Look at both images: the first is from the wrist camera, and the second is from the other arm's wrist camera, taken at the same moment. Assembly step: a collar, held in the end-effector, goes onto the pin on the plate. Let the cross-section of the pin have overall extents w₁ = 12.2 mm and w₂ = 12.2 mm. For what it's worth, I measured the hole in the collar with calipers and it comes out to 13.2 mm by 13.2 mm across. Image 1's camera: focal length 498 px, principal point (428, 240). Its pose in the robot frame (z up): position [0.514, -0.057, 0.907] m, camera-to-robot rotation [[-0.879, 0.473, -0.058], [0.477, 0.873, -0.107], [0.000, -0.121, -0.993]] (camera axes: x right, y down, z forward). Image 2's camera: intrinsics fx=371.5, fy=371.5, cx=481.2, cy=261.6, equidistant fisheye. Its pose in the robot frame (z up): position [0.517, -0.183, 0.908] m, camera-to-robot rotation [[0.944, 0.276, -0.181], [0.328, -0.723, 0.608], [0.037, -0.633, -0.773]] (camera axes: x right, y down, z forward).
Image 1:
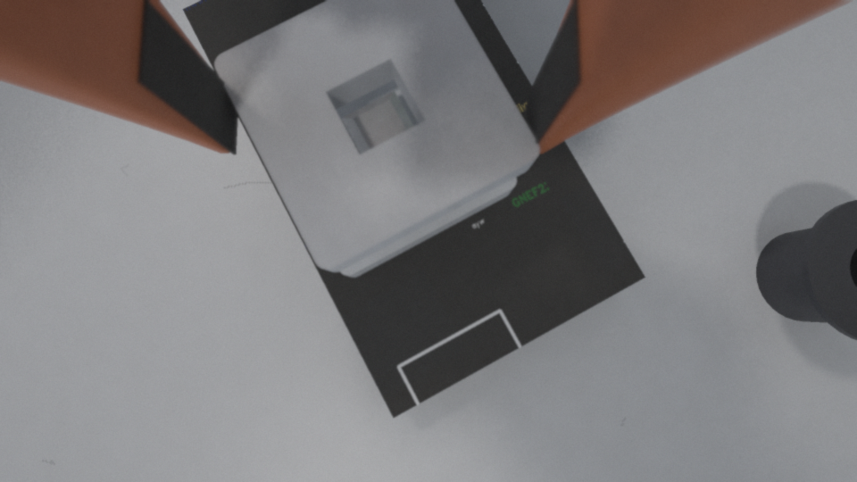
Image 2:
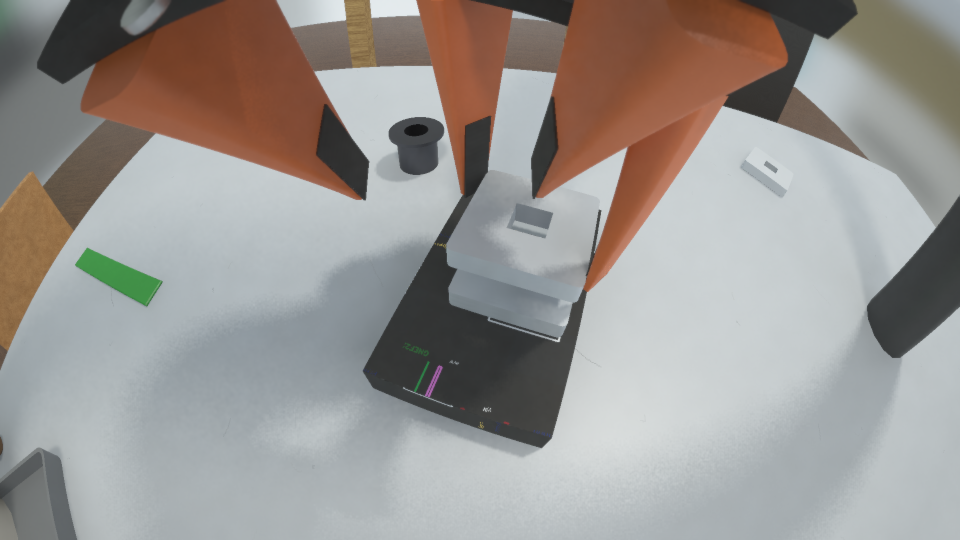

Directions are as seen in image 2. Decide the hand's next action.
It's lined up and straight, so guide it straight on.
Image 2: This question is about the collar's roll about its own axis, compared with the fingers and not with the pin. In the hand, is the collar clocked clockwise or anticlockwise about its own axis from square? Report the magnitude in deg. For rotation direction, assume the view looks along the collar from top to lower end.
anticlockwise, 28°
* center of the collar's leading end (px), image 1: (380, 123)
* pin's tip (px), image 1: (380, 126)
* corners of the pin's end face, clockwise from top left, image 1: (353, 118), (389, 99), (408, 134), (372, 153)
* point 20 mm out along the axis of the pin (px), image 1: (369, 82)
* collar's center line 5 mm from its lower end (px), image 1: (377, 113)
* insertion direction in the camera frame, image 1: [0.00, 0.12, 0.99]
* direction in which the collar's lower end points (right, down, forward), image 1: [0.00, 0.12, 0.99]
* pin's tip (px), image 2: (526, 241)
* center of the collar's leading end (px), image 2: (527, 237)
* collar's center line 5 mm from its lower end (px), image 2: (529, 227)
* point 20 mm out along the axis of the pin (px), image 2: (534, 199)
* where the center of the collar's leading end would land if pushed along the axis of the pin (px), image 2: (526, 241)
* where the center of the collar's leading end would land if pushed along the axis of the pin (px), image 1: (381, 127)
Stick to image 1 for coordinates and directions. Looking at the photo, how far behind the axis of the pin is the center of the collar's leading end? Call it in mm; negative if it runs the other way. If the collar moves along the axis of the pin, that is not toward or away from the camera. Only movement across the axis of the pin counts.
0
